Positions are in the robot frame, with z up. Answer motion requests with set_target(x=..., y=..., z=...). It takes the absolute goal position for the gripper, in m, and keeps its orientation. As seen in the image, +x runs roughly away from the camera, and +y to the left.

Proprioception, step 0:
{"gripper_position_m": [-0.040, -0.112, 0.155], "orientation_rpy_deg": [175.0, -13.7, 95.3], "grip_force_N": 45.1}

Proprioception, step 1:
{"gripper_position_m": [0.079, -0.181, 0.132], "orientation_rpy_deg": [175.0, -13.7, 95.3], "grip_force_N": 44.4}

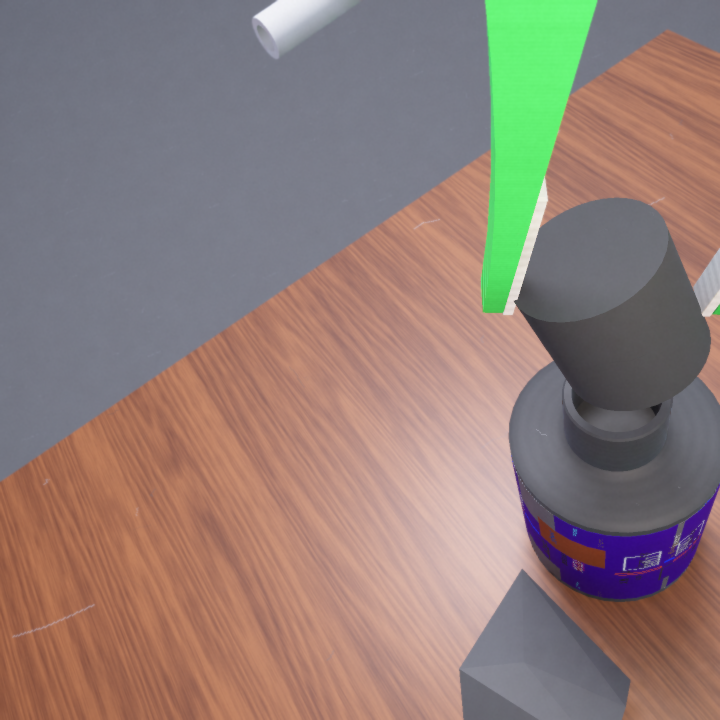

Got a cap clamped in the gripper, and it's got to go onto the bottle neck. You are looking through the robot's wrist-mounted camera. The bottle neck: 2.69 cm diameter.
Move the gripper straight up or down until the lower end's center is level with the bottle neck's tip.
set_target(x=0.079, y=-0.181, z=0.106)

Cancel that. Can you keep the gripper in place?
set_target(x=0.079, y=-0.181, z=0.132)

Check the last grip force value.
44.4 N
